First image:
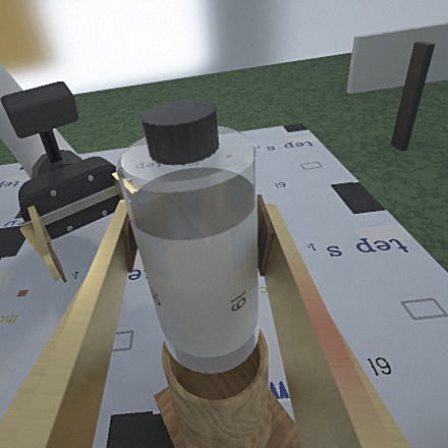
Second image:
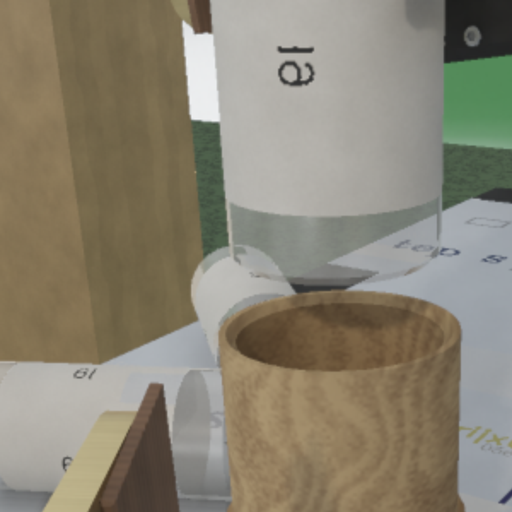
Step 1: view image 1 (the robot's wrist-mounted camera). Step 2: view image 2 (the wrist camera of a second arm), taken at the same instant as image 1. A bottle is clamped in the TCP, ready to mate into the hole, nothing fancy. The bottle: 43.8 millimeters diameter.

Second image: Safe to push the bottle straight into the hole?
Yes. It's lined up and straight, so slide it straight in.
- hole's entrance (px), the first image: [213, 349]
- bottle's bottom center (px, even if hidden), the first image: [210, 328]
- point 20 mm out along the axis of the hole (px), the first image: [210, 324]
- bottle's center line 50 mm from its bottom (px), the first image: [199, 249]
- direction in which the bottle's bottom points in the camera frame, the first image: [0.14, 0.83, 0.54]
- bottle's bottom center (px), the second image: [336, 256]
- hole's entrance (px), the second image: [340, 327]
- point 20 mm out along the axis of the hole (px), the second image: [337, 236]
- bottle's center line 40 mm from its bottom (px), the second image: [329, 53]
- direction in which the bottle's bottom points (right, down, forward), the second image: [0.01, 0.91, 0.42]
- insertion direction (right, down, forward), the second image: [0.01, 0.91, 0.42]
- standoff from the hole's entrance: 15.9 mm
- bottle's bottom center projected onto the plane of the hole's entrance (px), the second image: [338, 328]
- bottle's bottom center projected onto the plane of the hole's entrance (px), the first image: [213, 348]
